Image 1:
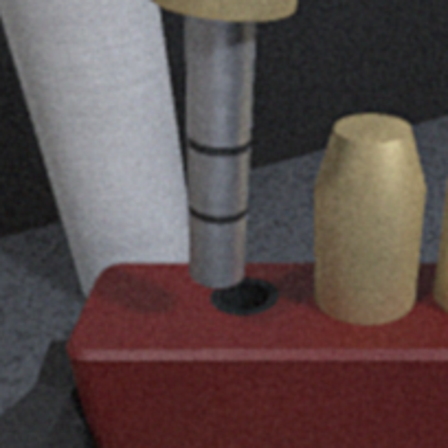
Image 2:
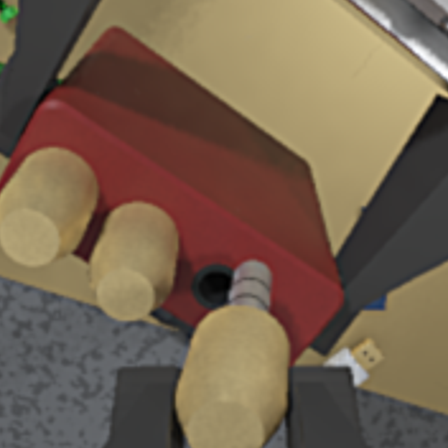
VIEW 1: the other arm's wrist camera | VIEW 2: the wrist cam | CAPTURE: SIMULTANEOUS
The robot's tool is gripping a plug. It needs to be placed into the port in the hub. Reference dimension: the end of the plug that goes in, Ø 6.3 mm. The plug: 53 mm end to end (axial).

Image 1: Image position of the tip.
(216, 278)
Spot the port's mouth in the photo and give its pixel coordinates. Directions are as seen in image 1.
(244, 296)
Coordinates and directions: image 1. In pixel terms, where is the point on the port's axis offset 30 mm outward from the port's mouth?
(225, 59)
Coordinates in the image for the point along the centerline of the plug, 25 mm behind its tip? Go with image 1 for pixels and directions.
(220, 56)
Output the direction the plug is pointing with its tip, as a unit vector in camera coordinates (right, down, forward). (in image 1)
[-0.12, 0.75, 0.65]
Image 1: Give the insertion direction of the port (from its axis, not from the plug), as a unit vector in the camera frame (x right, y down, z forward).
[-0.01, 0.77, 0.64]
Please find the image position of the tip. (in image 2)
(253, 277)
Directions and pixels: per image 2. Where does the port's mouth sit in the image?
(216, 287)
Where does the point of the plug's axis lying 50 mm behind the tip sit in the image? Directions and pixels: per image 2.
(227, 422)
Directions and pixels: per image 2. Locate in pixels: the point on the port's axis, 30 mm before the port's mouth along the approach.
(212, 372)
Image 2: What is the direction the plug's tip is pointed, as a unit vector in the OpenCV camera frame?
[0.06, -0.47, 0.88]
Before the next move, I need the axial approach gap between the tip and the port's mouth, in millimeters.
7.9 mm
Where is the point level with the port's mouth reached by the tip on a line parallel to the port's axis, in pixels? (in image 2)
(252, 258)
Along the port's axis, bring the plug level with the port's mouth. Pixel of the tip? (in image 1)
(222, 332)
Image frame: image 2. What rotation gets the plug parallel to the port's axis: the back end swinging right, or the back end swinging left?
Right
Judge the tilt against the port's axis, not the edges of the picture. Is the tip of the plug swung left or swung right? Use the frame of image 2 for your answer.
It's swung right.
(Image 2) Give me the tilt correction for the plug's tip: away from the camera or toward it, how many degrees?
Toward the camera, 5°
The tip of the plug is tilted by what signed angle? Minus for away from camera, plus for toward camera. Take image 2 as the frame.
-5°
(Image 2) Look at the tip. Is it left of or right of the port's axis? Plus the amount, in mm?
Right, 6.4 mm
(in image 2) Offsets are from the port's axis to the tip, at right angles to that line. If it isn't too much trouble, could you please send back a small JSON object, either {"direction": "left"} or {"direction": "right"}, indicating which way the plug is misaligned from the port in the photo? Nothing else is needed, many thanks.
{"direction": "right"}
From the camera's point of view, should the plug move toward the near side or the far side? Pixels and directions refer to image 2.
Toward the far side.
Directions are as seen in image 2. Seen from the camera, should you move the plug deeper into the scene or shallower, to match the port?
Deeper
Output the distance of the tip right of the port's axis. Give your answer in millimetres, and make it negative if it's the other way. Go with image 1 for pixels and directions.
-3.3
